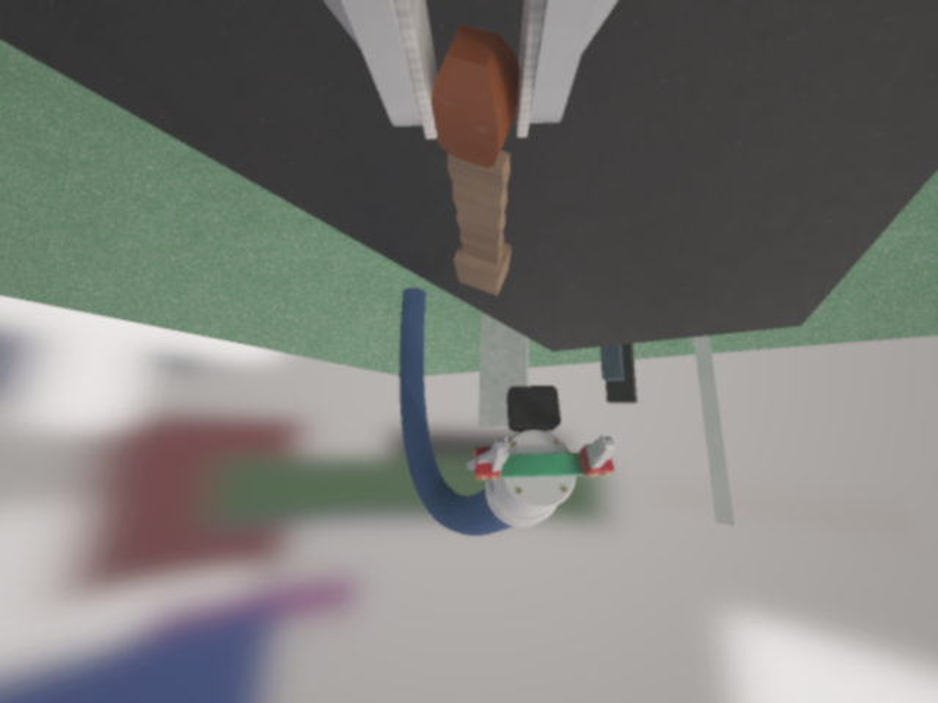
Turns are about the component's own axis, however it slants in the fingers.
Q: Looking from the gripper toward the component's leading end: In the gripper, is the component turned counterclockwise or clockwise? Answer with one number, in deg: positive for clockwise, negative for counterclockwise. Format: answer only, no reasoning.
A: 20
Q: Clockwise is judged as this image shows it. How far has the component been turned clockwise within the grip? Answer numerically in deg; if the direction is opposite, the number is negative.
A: 20
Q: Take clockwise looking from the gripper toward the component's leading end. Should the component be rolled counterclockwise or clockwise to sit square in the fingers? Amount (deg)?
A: counterclockwise, 20°
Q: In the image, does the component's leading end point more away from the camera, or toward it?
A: away
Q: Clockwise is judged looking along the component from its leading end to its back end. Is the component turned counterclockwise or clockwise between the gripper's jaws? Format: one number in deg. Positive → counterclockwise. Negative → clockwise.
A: 20
